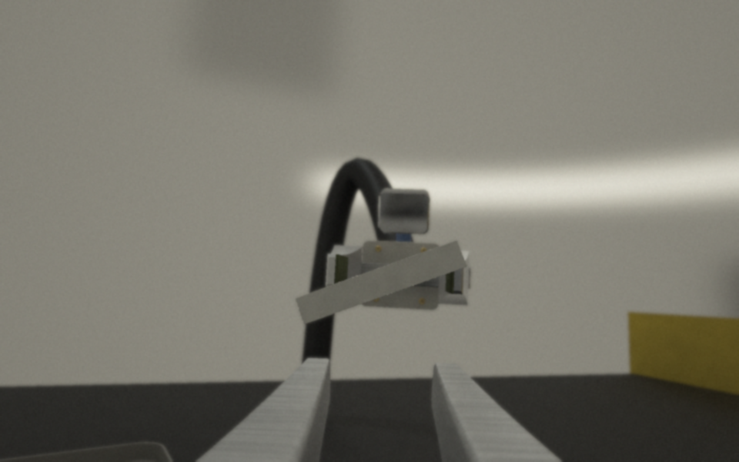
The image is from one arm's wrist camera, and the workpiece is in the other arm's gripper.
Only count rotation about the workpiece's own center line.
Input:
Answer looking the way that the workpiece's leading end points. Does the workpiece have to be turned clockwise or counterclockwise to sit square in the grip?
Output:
Counterclockwise
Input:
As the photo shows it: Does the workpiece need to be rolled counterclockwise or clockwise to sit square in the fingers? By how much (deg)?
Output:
Clockwise, 22.4°
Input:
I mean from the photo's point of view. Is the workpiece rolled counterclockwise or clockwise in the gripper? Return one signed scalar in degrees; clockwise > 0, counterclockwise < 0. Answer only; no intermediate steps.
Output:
-22.4
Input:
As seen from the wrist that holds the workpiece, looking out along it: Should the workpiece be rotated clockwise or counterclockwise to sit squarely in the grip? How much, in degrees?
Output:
Counterclockwise, 22.4°
